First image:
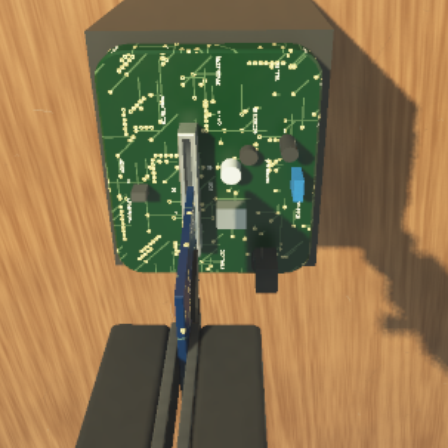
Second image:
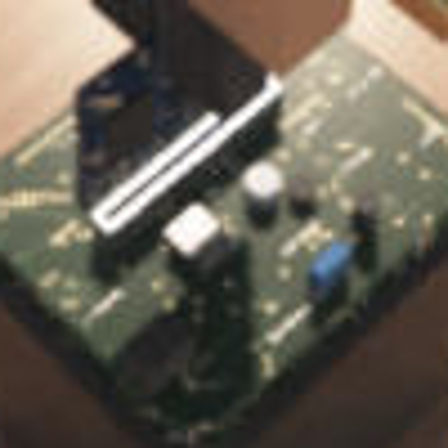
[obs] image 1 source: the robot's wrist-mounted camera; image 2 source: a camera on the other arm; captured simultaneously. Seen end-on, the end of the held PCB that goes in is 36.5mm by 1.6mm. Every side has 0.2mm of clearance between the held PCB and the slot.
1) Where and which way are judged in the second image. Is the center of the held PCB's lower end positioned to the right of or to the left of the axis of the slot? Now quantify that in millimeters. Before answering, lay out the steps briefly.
Leading end at (169, 140), slot at (189, 149)
Gap along the axis ≈ 12.3 mm
Pushed straight in, it lands at (170, 179)
Its miss has a component of 19.1 px left
Scale that way ≈ 6.16 px/mm
Offset = 19.1 / 6.16 = 3.1 mm
=> left, 3.1 mm
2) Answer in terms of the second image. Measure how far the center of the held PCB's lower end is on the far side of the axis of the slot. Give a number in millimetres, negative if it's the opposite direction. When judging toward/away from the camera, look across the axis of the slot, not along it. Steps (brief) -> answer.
The second image: leading end at (169, 140), slot at (189, 149)
The first image: leading end at (193, 248), slot at (189, 199)
Let g be the gap along the axis, d the offset away from the second image's camera, and s the offset to the right in the second image
s ≈ -3.1 mm
In the second image it looks 1.5 mm out along the axis: 0.51 g + 0.86 d + 0.01 s = 1.5
In the first image it looks 11.7 mm out along the axis: 0.58 g - 0.43 d - 0.69 s = 11.7
Solving: g = 12.4 mm, d = -5.6 mm
=> -5.6
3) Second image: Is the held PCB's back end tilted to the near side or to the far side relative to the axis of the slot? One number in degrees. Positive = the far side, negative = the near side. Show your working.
If it were straight, the held PCB would be seen about 31° from end-on
It's seen about 30° from end-on
Its back end leans 31 - 30 = 1° to the near side, so its leading end points to the far side
=> -1
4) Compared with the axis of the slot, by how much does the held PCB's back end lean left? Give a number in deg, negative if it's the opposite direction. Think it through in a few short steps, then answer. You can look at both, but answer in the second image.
Leading end at (169, 140)
10 mm back along its center line: (171, 106)
If it were straight, that would be at (168, 105)
The difference has a component of 2.9 px right
At about 6.66 px/mm, that's 2.9 / 6.66 = 0.4 mm
Its back end leans asin(0.4 / 10) = 2° that way, so its leading end points left
=> -2
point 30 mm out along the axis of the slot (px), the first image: (175, 284)
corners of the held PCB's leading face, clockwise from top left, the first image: (187, 186), (193, 185), (199, 304), (193, 305)
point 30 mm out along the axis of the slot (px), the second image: (188, 46)
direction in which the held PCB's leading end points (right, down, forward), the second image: [-0.05, 0.59, 0.81]
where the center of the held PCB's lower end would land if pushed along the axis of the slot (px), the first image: (197, 217)
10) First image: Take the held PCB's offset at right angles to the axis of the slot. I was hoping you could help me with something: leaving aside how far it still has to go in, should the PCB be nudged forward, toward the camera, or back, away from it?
forward
